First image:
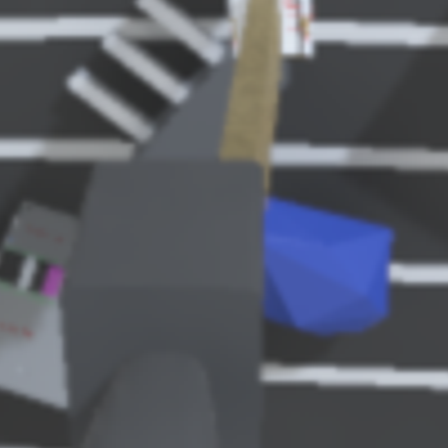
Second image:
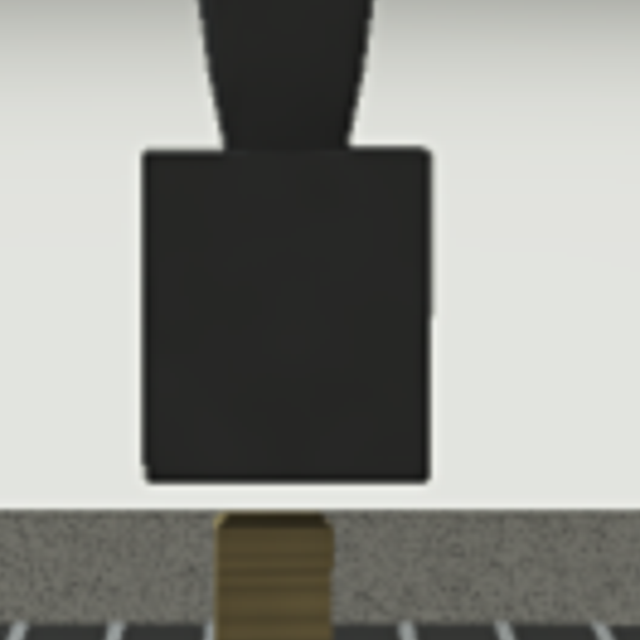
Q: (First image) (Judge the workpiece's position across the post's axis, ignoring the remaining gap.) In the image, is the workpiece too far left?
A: Yes

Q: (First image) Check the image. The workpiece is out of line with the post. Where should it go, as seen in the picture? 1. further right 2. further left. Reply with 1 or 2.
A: 1

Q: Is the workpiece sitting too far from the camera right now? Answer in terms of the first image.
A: Yes

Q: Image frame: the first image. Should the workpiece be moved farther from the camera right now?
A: No

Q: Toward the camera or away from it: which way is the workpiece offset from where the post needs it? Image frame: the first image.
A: Away

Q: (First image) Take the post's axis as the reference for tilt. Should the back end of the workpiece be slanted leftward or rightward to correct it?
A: It should be slanted leftward.

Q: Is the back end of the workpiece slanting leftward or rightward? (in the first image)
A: It slants rightward.

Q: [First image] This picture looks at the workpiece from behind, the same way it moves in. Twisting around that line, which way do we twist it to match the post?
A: Counterclockwise.
